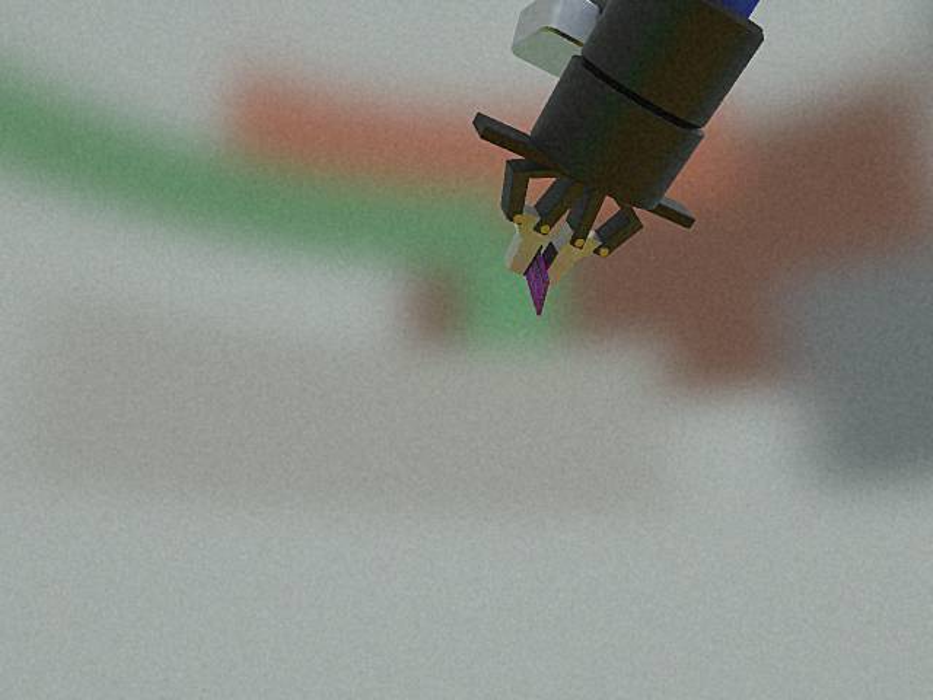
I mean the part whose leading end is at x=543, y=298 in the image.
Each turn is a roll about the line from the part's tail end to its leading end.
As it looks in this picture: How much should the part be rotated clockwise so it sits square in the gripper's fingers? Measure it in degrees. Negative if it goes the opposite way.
23.4

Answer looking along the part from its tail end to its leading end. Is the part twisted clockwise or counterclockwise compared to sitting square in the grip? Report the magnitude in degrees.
23.4° clockwise

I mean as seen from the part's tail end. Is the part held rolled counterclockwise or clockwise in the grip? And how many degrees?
23.4° clockwise
